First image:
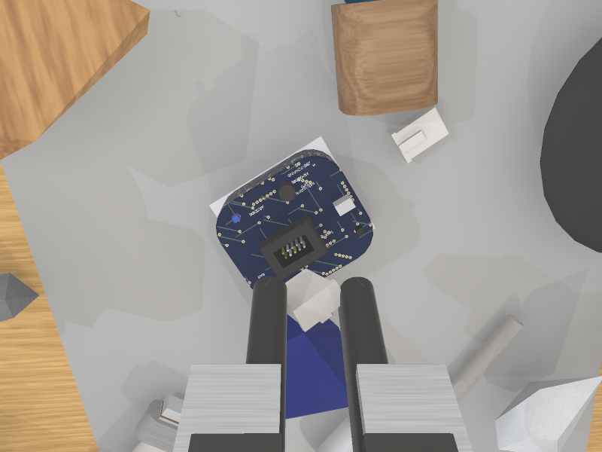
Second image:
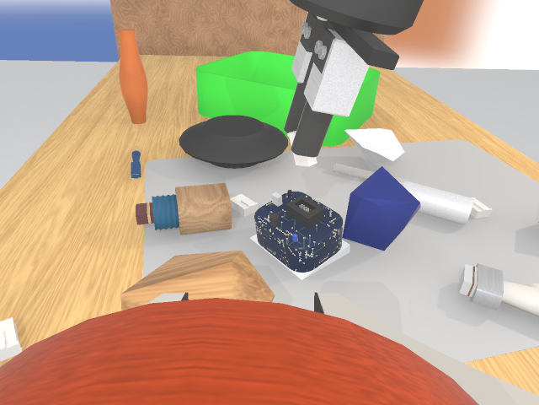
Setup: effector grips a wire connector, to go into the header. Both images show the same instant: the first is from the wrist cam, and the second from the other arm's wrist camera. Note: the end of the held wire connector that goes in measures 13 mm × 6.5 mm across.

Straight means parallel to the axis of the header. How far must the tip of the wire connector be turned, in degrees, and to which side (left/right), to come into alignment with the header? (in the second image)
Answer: 11 degrees, left
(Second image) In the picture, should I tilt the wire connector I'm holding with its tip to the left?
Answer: Yes
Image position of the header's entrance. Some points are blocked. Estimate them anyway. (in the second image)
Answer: (304, 205)
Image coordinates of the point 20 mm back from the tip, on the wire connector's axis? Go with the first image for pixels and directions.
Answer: (319, 305)
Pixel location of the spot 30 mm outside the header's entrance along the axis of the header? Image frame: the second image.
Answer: (303, 167)
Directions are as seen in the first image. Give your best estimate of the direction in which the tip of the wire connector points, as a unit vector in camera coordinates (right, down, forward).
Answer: [-0.37, -0.11, 0.92]
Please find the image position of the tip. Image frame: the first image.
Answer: (293, 288)
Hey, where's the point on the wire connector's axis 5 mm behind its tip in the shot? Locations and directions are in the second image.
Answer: (304, 156)
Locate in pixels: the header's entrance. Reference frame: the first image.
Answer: (293, 251)
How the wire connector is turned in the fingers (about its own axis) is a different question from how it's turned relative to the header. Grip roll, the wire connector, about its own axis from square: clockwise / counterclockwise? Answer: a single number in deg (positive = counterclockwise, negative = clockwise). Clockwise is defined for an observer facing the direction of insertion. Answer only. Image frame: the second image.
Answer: 31
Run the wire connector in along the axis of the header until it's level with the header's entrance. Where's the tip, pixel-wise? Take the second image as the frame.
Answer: (307, 206)
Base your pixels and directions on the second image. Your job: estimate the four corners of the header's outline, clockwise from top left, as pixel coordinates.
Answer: (294, 203), (301, 199), (316, 208), (308, 212)
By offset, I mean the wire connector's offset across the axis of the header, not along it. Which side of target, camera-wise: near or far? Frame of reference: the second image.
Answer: Near.
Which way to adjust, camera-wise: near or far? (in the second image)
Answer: Far.
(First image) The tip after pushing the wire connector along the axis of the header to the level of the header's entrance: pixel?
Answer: (290, 255)
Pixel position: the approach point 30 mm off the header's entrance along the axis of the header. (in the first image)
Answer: (296, 281)
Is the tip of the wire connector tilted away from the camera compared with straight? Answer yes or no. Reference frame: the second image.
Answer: no
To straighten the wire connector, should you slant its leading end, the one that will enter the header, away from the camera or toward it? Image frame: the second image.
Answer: away
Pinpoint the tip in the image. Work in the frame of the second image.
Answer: (306, 164)
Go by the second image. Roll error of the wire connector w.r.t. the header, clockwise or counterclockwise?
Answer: clockwise
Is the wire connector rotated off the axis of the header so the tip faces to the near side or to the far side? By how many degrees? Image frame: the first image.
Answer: far side, 6 deg
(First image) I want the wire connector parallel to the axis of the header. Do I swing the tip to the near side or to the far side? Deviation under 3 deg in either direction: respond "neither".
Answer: near side
